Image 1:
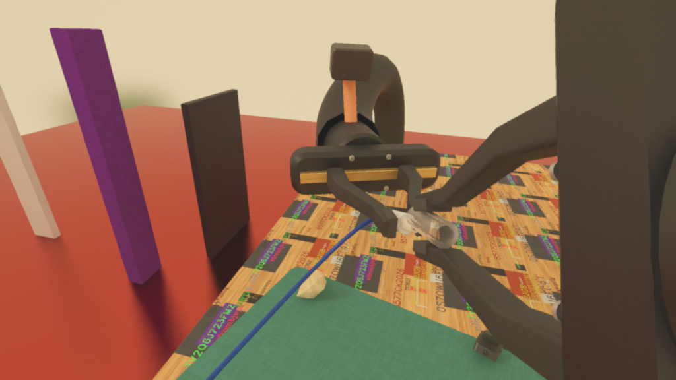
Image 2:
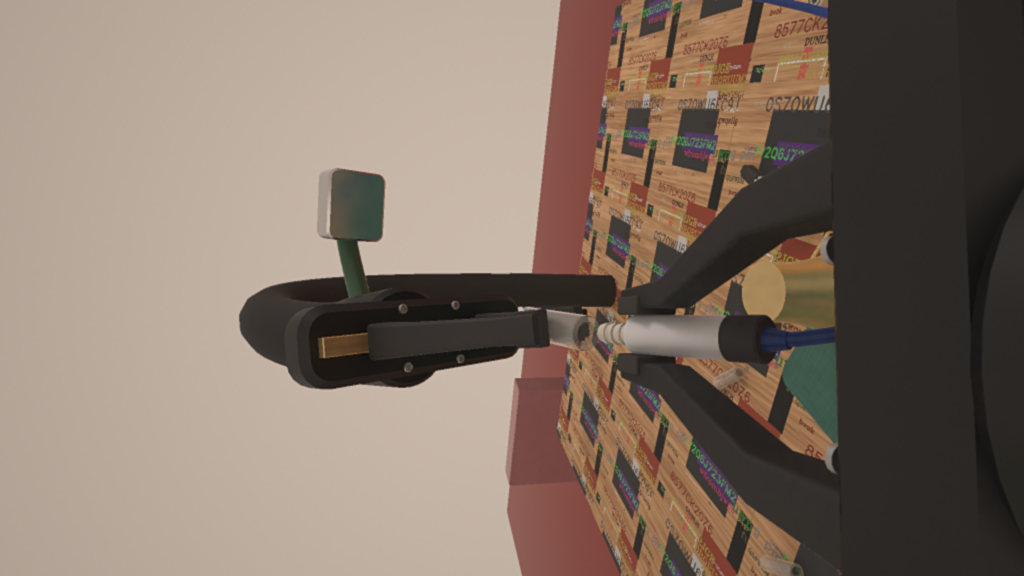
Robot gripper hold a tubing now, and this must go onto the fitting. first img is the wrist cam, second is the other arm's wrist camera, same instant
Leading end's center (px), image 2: (586, 333)
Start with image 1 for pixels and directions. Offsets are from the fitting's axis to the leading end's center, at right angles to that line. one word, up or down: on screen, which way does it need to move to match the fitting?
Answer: down
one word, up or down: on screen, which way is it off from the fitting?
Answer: up
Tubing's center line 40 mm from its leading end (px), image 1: (444, 234)
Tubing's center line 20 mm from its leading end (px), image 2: (555, 327)
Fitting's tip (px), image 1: (415, 227)
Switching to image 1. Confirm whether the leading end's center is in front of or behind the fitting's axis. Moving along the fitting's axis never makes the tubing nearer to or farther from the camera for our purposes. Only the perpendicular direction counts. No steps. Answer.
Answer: In front
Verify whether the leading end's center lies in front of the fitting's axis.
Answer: Yes
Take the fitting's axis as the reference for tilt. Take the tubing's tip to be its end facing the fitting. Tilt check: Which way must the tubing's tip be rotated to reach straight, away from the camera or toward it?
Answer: The tip must be rotated 3° toward the camera.
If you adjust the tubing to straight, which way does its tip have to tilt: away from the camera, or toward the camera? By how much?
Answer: Toward the camera, 3 degrees
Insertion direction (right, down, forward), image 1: [-0.16, -0.02, 0.99]
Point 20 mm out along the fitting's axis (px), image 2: (567, 331)
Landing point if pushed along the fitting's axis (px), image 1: (415, 216)
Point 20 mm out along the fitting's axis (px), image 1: (430, 232)
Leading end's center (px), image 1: (417, 216)
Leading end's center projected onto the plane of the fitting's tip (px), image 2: (591, 333)
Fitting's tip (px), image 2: (603, 332)
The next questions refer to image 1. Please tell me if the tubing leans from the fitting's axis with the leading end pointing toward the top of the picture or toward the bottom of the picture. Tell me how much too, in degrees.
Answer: Up, 7 deg
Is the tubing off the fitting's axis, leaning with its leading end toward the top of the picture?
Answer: Yes
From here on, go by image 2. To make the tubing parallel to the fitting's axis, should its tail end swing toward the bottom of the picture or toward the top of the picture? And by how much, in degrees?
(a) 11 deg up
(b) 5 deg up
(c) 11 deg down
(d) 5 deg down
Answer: d
